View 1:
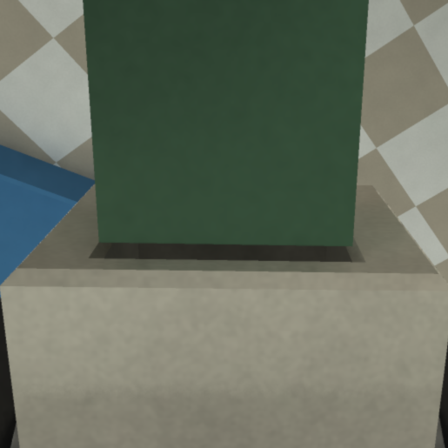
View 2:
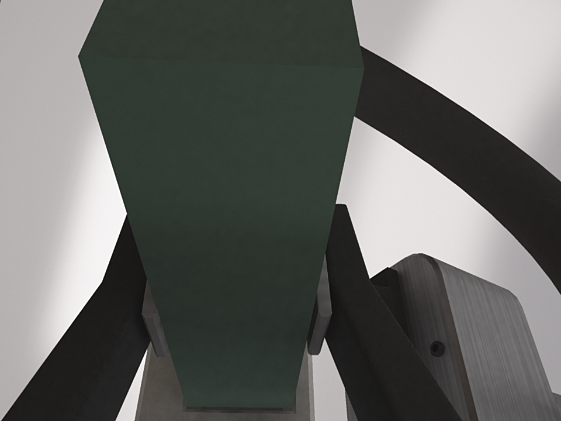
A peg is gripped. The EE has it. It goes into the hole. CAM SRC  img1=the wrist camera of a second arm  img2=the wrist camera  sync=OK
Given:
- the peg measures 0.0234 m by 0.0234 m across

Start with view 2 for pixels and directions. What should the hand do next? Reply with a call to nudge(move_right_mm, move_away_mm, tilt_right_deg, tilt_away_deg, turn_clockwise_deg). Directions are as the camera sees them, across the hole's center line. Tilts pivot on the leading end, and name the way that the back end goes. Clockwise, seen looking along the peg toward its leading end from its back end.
nudge(-0.1, 0.2, 0, 0, 0)

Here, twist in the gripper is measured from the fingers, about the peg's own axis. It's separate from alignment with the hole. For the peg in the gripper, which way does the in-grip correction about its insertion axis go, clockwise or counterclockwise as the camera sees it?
counterclockwise

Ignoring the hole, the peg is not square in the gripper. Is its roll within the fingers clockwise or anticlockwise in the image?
Clockwise
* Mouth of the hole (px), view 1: (231, 224)
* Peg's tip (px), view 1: (230, 214)
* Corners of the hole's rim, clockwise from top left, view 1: (136, 197), (329, 201), (355, 259), (99, 255)
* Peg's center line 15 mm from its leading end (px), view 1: (230, 67)
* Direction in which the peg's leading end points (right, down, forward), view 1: [-0.03, 0.93, 0.37]
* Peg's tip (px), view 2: (242, 356)
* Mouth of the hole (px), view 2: (242, 357)
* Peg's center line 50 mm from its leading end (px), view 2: (238, 229)
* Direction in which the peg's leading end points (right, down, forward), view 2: [-0.05, 0.63, 0.77]
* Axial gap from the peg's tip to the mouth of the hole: 1 mm
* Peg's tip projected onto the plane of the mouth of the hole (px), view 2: (242, 358)
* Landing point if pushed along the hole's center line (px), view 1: (230, 224)
